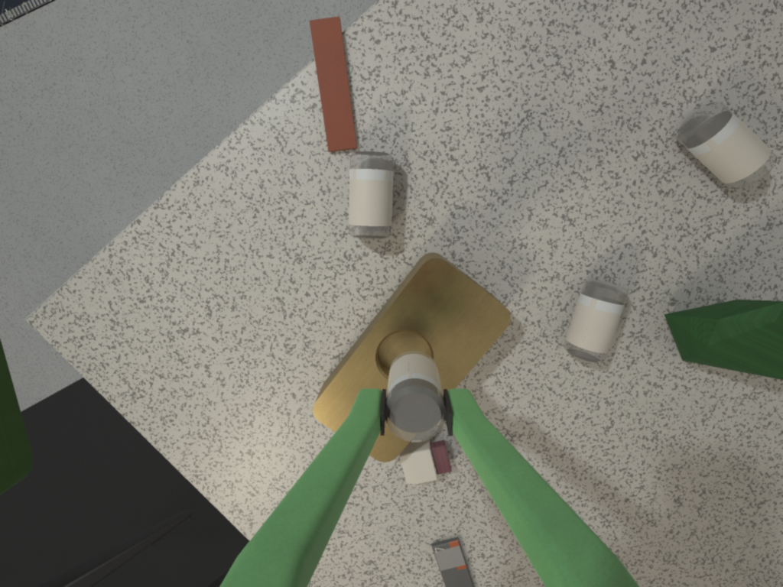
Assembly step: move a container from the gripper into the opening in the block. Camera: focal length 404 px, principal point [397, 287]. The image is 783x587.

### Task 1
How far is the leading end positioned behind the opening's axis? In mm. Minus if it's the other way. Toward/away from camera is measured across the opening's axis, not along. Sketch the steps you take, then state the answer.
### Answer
Leading end at [413, 372], opening at [404, 357]
Gap along the axis ≈ 28.5 mm
Pushed straight in, it lands at [412, 351]
Its miss has a component of 6.3 px toward the viewer
Scale that way ≈ 1.7 px/mm
Offset = 6.3 / 1.7 = 3.7 mm
Answer: -3.7

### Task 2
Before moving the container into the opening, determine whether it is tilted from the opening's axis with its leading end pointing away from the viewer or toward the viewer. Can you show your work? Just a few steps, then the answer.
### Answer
If it were straight, the container would be seen about 24° from end-on
It's seen about 22° from end-on
Its rear end leans 24 - 22 = 2° toward the viewer, so its leading end points away from the viewer
Answer: away
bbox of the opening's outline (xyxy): [377, 332, 431, 382]
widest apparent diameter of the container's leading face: 40 px
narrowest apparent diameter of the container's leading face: 37 px
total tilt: 2 degrees
